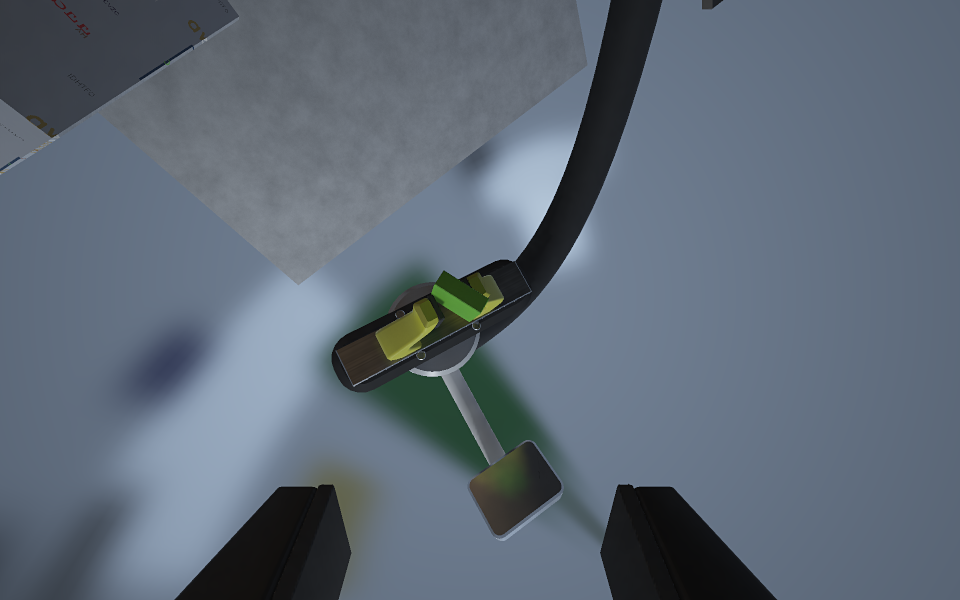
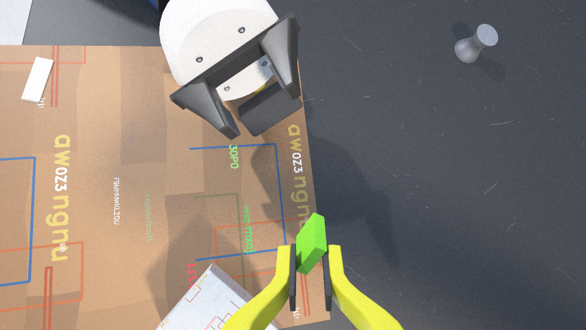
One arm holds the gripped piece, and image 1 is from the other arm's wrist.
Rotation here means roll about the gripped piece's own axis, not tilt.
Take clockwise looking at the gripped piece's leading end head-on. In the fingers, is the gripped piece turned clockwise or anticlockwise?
anticlockwise
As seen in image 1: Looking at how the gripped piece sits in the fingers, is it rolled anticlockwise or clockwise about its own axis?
anticlockwise
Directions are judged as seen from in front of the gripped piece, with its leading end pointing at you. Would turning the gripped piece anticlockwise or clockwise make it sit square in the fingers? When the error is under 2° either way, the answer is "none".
clockwise
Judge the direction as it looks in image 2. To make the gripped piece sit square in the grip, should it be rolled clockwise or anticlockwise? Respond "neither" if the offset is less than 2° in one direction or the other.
anticlockwise
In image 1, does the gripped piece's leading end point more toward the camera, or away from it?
toward
